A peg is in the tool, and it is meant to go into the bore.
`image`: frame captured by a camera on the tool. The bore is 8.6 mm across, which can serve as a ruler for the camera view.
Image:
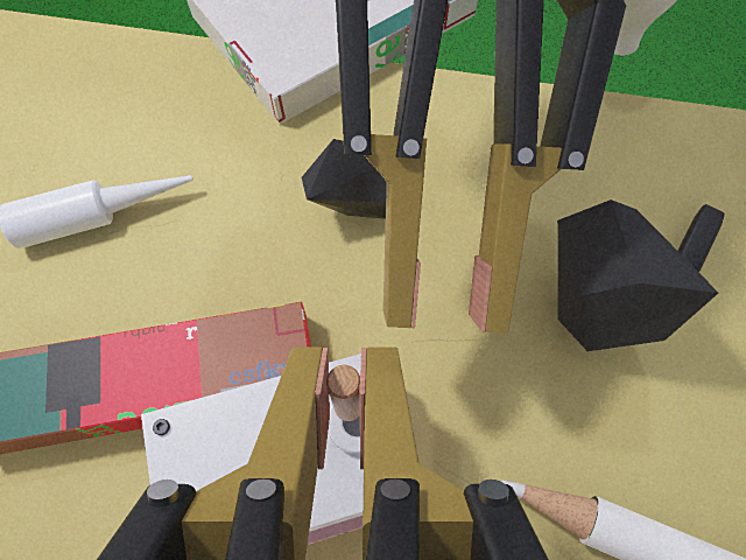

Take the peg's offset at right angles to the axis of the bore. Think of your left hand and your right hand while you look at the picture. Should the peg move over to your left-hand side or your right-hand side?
It should move over to the right-hand side.

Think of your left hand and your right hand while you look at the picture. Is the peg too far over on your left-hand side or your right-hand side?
It's too far over on the left-hand side.

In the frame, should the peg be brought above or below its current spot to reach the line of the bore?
Below
